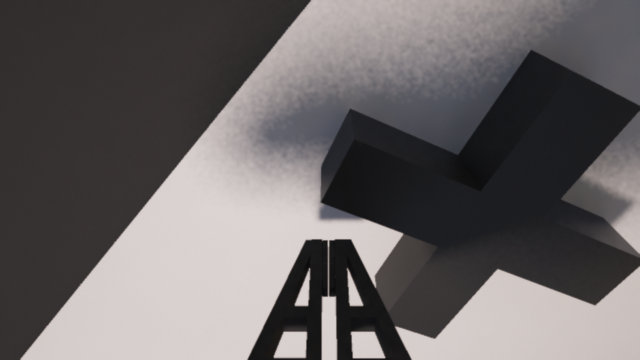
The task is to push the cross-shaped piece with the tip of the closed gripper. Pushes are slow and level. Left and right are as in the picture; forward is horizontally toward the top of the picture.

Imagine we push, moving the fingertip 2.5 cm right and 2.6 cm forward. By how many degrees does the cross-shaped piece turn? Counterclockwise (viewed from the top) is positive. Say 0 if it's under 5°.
-23

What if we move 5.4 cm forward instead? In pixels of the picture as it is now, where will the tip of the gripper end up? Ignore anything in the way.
(331, 65)

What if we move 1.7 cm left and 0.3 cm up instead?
(270, 249)

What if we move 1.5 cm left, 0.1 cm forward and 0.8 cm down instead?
(281, 224)

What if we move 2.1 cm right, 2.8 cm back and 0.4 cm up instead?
(392, 318)

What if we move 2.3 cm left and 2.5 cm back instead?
(259, 301)
